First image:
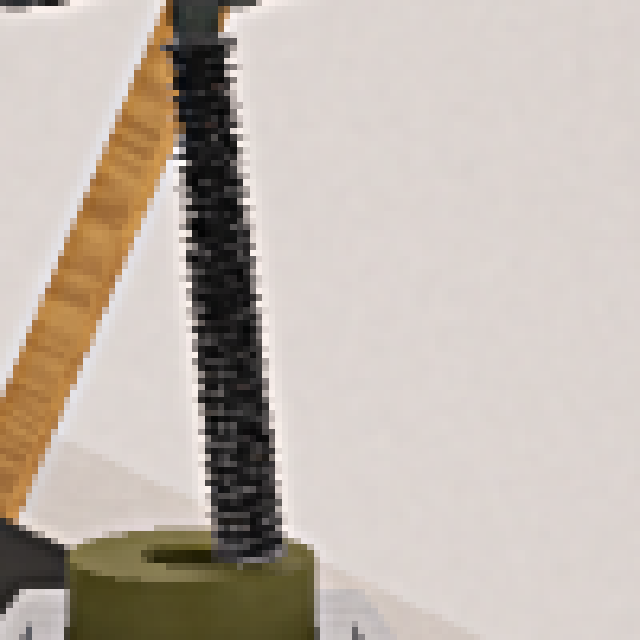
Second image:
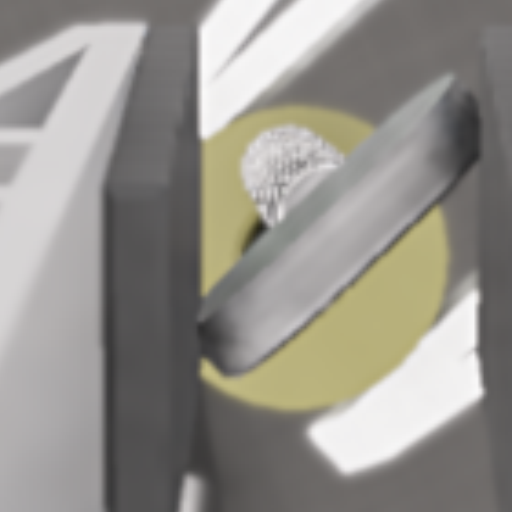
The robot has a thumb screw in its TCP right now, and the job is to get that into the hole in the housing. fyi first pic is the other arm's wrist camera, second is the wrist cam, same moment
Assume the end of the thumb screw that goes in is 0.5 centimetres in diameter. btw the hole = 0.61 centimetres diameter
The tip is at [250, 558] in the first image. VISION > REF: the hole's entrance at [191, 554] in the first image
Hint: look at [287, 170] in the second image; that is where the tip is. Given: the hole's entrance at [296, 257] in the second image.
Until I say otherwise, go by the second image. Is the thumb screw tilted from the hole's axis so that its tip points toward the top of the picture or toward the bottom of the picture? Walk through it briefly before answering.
Tip at [287, 170]
30 mm back along its center line: [326, 212]
If it were straight, that would be at [277, 164]
The difference has a component of 47.8 px toward the bottom of the picture
At about 22.13 px/mm, that's 47.8 / 22.13 = 2.2 mm
Its rear end leans asin(2.2 / 30) = 4° that way, so its tip points toward the top of the picture
Final answer: up

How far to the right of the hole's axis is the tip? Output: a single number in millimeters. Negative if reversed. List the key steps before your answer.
Tip at [287, 170], hole at [296, 257]
Gap along the axis ≈ 0.4 mm
Pushed straight in, it lands at [287, 170]
Its miss has a component of 9.5 px left
Scale that way ≈ 18.34 px/mm
Offset = 9.5 / 18.34 = 0.5 mm
Final answer: -0.5

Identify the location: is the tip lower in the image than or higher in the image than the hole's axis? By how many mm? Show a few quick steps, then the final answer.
Tip at [287, 170], hole at [296, 257]
Gap along the axis ≈ 0.4 mm
Pushed straight in, it lands at [287, 170]
Its miss has a component of 86.7 px toward the top of the picture
Scale that way ≈ 18.44 px/mm
Offset = 86.7 / 18.44 = 4.7 mm
Final answer: higher, 4.7 mm
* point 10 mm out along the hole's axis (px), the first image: [191, 404]
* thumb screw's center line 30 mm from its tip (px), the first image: [203, 94]
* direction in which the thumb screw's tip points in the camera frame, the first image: [0.10, 0.98, 0.15]
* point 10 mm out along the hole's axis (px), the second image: [294, 260]
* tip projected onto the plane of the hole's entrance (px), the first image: [250, 564]
